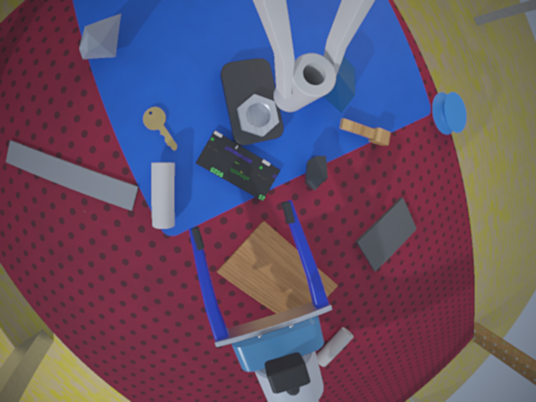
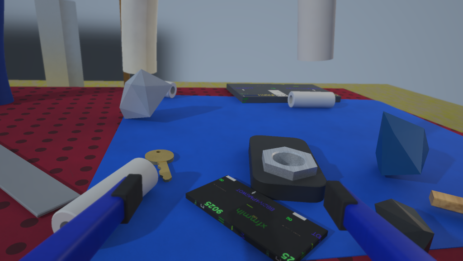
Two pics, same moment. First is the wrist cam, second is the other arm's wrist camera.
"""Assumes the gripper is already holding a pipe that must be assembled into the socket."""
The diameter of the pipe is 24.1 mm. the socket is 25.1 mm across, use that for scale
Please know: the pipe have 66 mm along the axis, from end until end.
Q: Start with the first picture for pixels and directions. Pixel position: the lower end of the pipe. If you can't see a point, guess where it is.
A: (289, 96)
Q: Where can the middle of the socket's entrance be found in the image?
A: (258, 115)
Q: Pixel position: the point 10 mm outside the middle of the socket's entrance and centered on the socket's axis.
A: (260, 113)
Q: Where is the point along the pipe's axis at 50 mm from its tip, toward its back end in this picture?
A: (306, 81)
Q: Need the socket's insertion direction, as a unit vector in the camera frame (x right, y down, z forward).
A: [-0.24, -0.18, 0.95]
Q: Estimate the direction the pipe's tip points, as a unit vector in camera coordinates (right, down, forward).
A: [-0.11, -0.21, 0.97]
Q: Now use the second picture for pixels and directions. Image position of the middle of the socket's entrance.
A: (288, 158)
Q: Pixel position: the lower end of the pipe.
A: (314, 58)
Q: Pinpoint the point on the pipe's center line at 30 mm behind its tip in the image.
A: (316, 12)
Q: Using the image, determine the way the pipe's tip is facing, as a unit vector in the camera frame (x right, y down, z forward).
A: [0.07, 0.94, 0.35]
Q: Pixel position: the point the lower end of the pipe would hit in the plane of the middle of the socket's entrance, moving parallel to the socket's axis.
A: (298, 157)
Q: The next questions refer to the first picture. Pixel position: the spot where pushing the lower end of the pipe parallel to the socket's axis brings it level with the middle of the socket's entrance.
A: (265, 111)
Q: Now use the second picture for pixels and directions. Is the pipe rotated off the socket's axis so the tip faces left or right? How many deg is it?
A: Right, 8°
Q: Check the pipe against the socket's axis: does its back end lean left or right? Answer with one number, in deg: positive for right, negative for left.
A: -8
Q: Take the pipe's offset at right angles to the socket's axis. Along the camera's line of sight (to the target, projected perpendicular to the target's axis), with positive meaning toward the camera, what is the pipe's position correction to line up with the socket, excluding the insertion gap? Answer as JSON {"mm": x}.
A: {"mm": 4.5}
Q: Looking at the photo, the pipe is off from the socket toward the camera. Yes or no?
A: No
